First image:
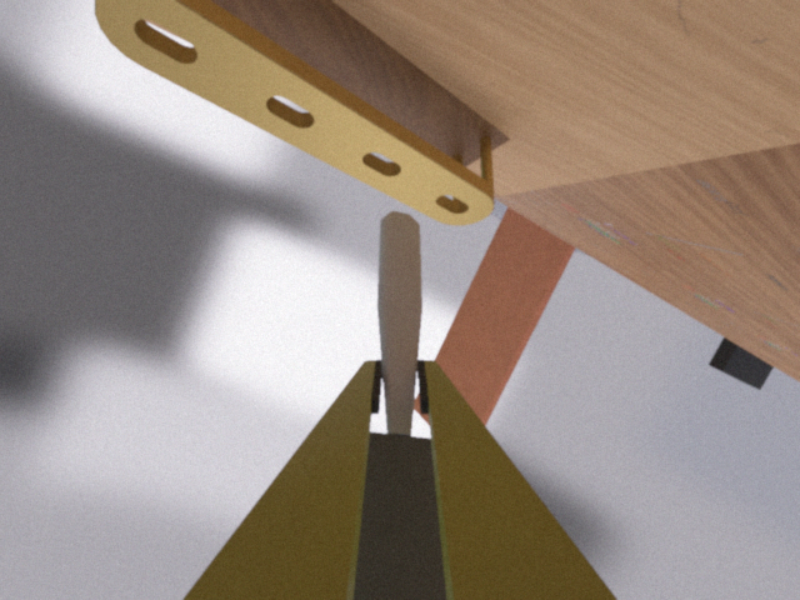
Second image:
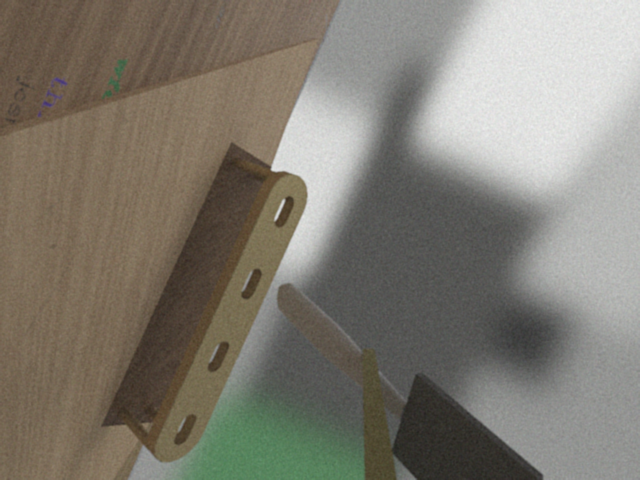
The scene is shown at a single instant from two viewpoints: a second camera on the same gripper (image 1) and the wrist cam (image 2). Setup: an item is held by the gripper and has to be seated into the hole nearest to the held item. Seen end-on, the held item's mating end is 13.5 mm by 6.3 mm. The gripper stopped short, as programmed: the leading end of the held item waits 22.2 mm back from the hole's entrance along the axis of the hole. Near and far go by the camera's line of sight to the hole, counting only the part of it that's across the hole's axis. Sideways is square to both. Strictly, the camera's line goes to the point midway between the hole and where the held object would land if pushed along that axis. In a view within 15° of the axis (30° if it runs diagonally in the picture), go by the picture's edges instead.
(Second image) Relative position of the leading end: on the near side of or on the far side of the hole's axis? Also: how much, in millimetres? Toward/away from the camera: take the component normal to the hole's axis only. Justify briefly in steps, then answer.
The second image: leading end at [281, 292], hole at [251, 284]
The first image: leading end at [400, 216], hole at [382, 164]
Let g be the gap along the axis, d the offset away from the second image's camera, and s the offset downward in the second image
s ≈ -3.4 mm
In the second image it looks 12.5 mm out along the axis: 0.75 g + 0.66 d + 0.01 s = 12.5
In the first image it looks 7.0 mm across the axis (right is positive): -0.73 d - 0.68 s = 7.0
Solving: g = 22.4 mm, d = -6.4 mm
Final answer: near side, 6.4 mm
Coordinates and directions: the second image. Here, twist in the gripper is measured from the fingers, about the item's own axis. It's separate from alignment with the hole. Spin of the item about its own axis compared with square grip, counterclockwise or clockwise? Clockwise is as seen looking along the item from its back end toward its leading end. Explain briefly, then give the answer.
Across its leading end, its midline runs from [279, 300] to [282, 284]
Square in the fingers, that would run from [282, 300] to [280, 284]
So it's rolled about 16° clockwise
Final answer: clockwise
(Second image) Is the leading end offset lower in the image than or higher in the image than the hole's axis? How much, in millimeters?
higher, 3.4 mm
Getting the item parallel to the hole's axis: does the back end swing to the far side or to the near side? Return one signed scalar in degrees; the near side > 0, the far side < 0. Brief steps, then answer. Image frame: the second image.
If it were straight, the item would be seen about 53° from end-on
It's seen about 44° from end-on
Its back end leans 53 - 44 = 9° to the near side, so its leading end points to the far side
Final answer: -9
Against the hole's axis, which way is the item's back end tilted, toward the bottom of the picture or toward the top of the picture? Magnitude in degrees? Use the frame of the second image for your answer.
down, 10°
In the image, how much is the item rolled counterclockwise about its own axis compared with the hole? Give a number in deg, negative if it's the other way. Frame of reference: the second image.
25
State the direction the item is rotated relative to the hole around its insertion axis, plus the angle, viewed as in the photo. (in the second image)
counterclockwise, 25°
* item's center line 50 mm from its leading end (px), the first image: [399, 344]
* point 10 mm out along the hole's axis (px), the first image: [381, 188]
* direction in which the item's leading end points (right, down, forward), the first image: [0.00, -0.81, 0.59]
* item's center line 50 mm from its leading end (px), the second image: [353, 362]
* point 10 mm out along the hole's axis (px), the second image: [266, 292]
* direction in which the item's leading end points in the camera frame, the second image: [-0.56, -0.40, 0.73]
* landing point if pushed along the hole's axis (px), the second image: [247, 273]
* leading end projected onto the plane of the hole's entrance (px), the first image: [401, 162]
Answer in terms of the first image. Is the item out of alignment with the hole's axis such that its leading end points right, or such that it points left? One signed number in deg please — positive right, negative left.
-1
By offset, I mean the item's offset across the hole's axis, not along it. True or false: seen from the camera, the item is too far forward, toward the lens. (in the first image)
True
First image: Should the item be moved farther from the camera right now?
Yes
